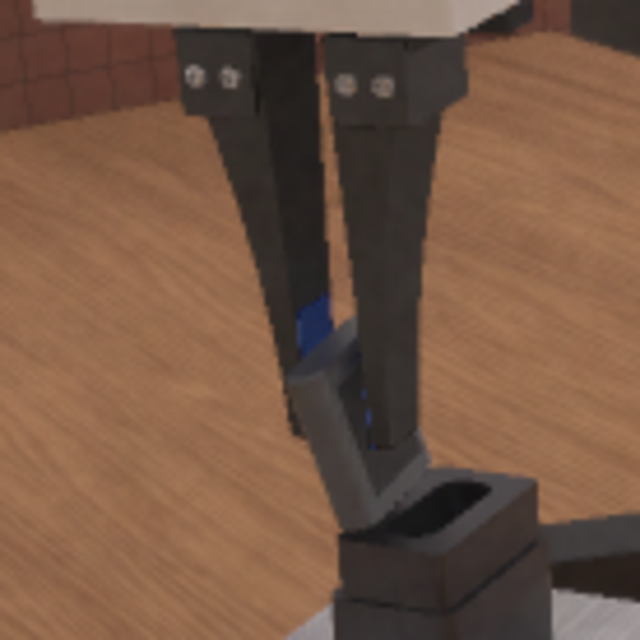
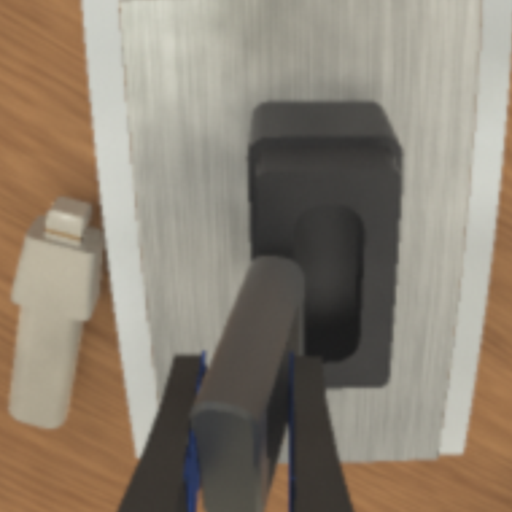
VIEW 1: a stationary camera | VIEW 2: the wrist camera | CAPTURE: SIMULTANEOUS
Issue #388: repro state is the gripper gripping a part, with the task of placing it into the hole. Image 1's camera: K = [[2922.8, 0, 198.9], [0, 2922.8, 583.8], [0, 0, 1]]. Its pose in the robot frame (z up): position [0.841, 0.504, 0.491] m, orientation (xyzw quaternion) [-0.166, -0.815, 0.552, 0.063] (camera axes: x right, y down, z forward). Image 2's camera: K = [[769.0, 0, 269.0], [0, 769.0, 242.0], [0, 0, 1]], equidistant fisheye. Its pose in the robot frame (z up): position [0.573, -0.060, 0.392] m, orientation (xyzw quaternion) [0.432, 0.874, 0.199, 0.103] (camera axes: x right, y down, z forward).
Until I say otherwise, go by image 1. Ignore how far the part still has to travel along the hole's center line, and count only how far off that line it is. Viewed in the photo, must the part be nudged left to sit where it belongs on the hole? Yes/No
No
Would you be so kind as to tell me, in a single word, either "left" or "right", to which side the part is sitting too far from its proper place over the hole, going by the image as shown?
left
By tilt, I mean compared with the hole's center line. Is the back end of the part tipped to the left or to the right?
left
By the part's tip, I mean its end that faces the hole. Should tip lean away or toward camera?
toward
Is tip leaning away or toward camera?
away
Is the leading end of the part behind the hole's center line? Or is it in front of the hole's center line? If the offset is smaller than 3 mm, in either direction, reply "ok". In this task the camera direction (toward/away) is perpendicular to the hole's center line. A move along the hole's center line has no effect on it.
ok
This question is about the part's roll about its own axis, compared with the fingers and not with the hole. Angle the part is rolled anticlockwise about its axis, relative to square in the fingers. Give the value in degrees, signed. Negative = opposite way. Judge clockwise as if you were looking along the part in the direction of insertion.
1
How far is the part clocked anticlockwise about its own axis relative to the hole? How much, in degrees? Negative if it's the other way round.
-1
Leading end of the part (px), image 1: (387, 497)
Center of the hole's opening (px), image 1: (438, 508)
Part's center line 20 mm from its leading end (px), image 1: (356, 411)
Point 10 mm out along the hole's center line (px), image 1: (436, 462)
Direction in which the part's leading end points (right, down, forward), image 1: [0.34, 0.86, 0.38]
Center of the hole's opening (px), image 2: (328, 288)
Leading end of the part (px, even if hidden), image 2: (277, 321)
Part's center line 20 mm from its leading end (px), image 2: (251, 402)
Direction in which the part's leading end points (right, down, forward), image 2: [0.22, -0.57, 0.79]
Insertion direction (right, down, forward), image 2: [0.01, -0.44, 0.90]
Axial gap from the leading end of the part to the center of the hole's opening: 3.0 mm
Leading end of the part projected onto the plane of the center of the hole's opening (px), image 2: (277, 312)
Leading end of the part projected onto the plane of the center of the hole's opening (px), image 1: (387, 510)
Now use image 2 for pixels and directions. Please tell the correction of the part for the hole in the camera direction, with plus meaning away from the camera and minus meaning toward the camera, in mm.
-4.5 mm
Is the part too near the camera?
No
